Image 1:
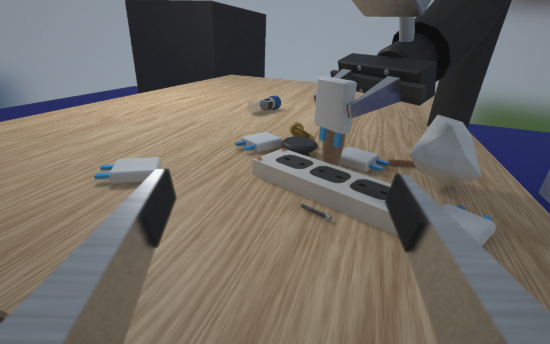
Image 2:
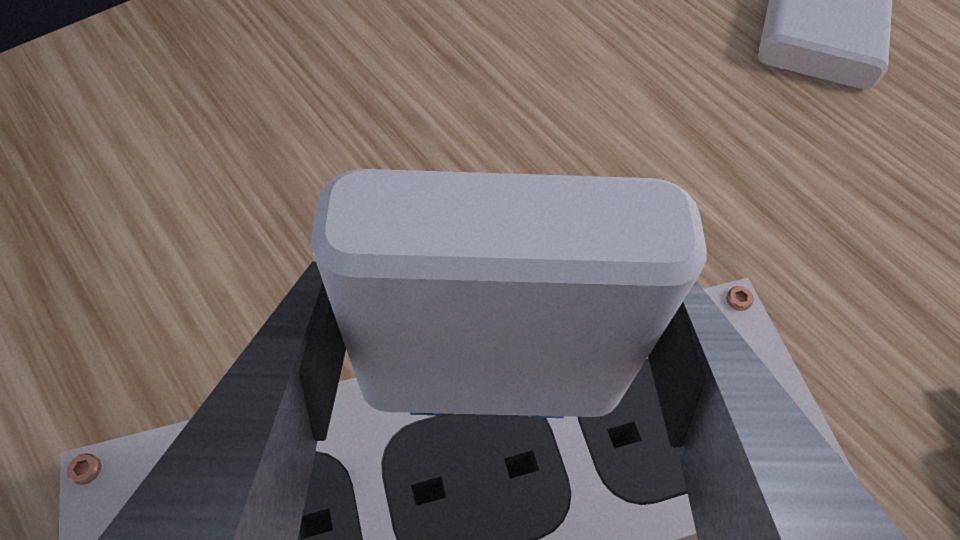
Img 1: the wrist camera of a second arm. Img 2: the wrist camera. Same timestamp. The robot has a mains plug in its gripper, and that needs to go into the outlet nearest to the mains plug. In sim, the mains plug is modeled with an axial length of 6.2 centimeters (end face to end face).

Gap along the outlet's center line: 35 mm
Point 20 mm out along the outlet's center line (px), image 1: (332, 156)

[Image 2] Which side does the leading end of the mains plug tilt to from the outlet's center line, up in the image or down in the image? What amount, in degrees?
Down, 1°
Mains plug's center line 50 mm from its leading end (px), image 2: (504, 273)

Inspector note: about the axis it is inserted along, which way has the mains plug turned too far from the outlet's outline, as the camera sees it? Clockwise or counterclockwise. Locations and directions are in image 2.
clockwise

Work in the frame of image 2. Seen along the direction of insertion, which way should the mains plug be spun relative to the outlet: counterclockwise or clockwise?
It should be spun counterclockwise.

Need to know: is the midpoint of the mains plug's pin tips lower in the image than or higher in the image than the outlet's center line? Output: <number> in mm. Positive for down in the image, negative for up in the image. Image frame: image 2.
-5
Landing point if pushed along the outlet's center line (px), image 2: (482, 453)
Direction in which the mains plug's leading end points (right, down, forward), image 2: [-0.04, 0.51, 0.86]
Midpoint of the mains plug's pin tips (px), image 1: (329, 143)
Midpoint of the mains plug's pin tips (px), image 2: (487, 407)
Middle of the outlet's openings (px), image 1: (330, 173)
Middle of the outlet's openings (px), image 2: (475, 477)

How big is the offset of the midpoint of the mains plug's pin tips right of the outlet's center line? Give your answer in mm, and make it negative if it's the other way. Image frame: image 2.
1

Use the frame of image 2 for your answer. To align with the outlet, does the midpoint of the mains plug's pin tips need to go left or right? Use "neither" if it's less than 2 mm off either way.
neither
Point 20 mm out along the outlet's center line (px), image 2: (477, 455)
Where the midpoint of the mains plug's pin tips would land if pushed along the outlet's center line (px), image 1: (325, 174)
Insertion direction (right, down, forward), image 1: [-0.04, 0.91, 0.41]

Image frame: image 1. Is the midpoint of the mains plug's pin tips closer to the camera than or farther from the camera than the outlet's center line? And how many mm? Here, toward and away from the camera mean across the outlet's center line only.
Closer, 3 mm

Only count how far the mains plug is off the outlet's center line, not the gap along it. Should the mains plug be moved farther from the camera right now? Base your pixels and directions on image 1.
Yes
